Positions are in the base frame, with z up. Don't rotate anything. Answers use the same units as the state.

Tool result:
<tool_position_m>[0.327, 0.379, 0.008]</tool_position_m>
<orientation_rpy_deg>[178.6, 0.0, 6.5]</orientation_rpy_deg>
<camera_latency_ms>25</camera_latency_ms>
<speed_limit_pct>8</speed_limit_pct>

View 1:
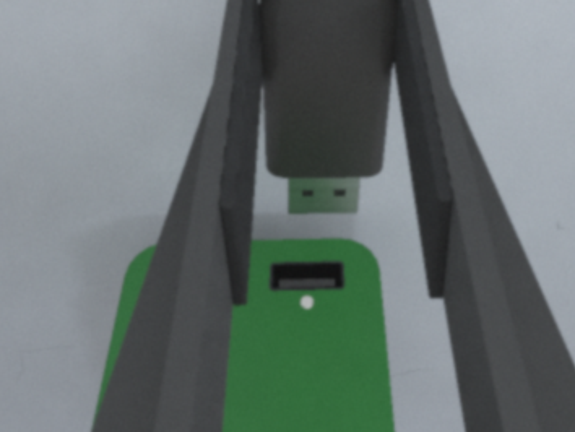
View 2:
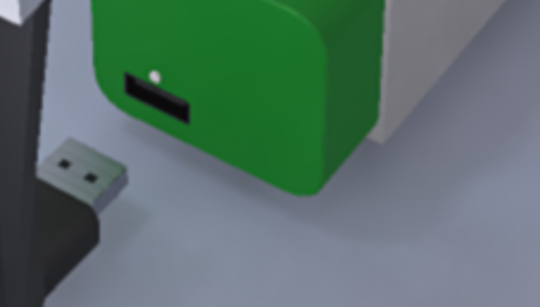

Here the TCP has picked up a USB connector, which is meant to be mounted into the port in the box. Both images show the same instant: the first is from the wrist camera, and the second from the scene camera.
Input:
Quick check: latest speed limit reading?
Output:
8%
